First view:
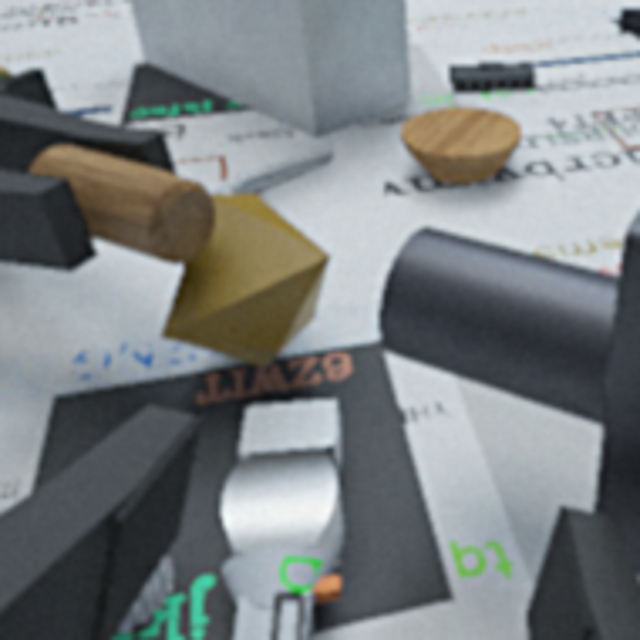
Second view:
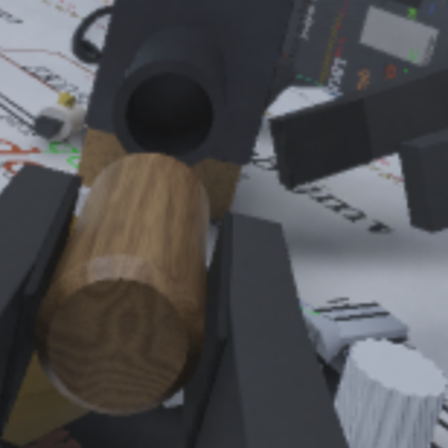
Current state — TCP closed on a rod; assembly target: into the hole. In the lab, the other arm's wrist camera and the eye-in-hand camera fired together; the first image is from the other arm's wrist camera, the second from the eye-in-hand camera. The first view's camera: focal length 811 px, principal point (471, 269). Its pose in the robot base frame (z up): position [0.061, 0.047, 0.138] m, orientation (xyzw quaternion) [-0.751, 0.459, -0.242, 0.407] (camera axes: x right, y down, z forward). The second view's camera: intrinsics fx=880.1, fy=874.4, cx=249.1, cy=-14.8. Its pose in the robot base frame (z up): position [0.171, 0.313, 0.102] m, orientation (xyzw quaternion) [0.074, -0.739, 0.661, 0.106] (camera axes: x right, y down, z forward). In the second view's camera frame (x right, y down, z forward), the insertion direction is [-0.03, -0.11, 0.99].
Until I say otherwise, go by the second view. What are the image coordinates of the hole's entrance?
(169, 115)
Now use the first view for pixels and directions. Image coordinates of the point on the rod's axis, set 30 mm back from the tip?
(94, 196)
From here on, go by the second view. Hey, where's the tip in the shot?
(148, 207)
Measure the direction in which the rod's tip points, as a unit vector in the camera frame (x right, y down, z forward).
[-0.03, -0.11, 0.99]
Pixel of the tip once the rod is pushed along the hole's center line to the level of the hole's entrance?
(169, 115)
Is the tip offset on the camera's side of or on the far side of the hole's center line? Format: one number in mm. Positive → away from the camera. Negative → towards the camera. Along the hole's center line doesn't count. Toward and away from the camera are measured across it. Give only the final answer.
-0.1
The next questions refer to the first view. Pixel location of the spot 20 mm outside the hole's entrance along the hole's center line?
(330, 266)
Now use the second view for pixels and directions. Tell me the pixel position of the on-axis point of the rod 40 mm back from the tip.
(120, 331)
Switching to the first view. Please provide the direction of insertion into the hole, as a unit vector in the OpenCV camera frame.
[0.89, 0.25, -0.39]
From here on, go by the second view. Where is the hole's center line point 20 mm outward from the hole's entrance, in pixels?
(163, 140)
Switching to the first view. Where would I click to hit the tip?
(190, 224)
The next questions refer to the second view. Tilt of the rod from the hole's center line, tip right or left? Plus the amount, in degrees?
0.0°
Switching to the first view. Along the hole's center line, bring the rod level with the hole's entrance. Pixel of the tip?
(414, 291)
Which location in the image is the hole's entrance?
(414, 291)
